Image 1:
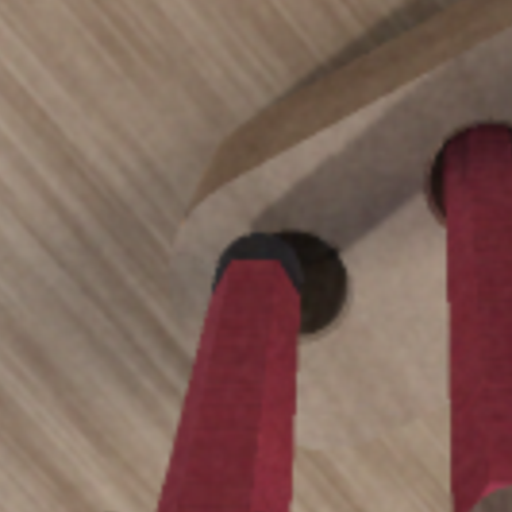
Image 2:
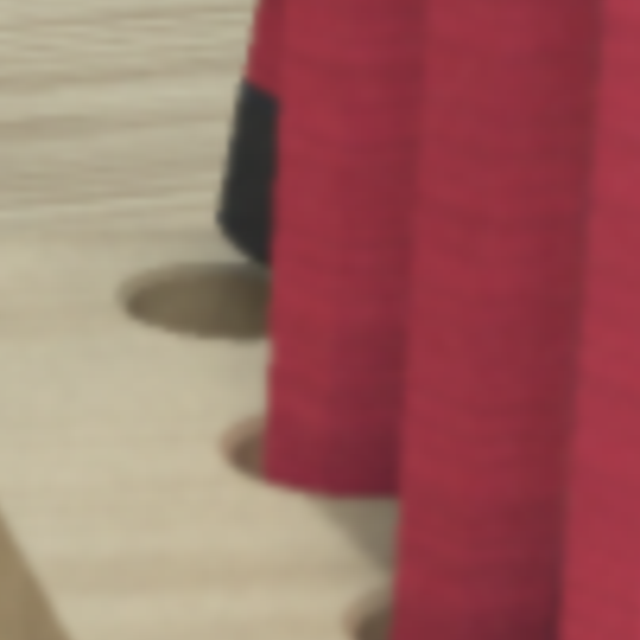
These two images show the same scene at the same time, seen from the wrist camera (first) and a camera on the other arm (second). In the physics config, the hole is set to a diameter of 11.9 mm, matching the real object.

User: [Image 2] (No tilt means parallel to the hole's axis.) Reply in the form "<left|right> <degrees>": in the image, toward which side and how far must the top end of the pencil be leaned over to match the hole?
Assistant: left 6

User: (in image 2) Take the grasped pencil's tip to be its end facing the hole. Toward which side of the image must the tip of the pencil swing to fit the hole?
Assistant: Right

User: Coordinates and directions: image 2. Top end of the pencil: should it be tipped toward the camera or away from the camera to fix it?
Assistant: away

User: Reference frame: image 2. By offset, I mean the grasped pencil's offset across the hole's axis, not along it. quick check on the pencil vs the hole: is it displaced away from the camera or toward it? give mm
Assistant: away from the camera, 2.5 mm

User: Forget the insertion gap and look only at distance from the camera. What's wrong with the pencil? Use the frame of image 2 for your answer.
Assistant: Too far from the camera.

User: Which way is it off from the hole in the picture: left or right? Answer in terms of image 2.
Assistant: Right

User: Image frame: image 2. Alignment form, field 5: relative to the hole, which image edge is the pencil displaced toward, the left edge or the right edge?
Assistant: Right edge
